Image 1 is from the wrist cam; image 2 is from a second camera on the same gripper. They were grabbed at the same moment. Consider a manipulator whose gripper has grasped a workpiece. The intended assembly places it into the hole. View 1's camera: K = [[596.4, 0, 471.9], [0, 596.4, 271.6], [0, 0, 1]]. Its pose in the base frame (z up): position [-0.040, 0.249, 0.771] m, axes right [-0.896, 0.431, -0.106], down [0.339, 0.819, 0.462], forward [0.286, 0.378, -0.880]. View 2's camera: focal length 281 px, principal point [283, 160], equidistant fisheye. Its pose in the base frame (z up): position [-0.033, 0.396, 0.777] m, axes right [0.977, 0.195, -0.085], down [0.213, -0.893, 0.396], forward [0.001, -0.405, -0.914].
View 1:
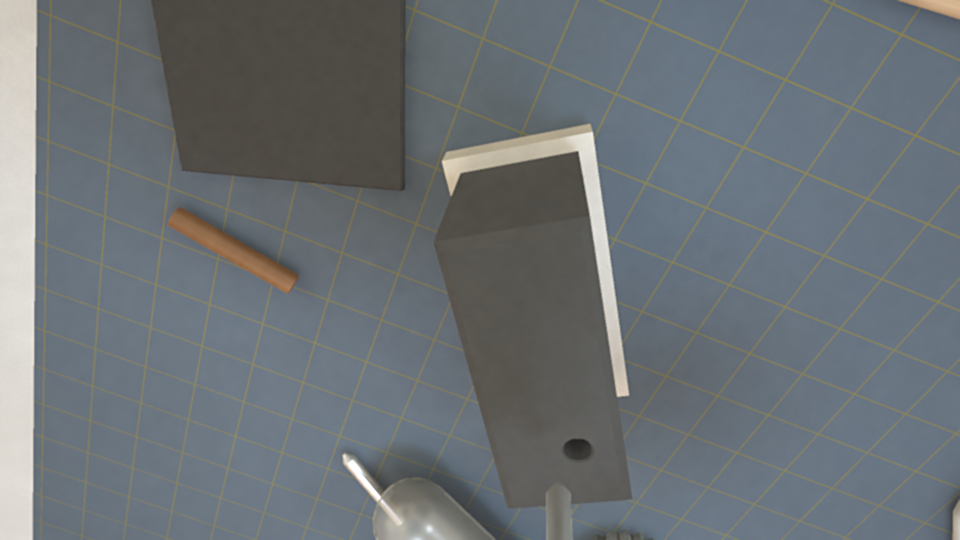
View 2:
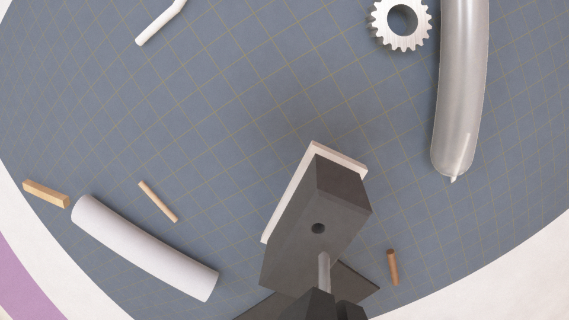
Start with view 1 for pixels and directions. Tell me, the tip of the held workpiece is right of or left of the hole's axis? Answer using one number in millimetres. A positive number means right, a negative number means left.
-4

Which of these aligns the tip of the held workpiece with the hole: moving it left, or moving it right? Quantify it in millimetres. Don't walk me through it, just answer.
right, 4 mm

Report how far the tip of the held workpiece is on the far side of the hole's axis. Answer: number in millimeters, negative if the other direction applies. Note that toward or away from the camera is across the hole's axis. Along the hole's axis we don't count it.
-2
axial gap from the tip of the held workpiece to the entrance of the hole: 10 mm
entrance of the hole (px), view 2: [318, 228]
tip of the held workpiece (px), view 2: [323, 252]

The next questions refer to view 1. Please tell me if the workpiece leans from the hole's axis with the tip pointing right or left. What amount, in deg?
0°
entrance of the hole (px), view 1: [577, 450]
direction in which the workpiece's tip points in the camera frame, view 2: [0.09, -0.41, 0.91]
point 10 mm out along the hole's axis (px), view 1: [580, 492]
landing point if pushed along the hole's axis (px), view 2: [323, 236]
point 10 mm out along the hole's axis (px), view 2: [318, 244]
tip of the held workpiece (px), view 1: [558, 483]
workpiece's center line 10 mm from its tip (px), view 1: [559, 531]
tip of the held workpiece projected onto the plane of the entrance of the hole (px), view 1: [557, 442]
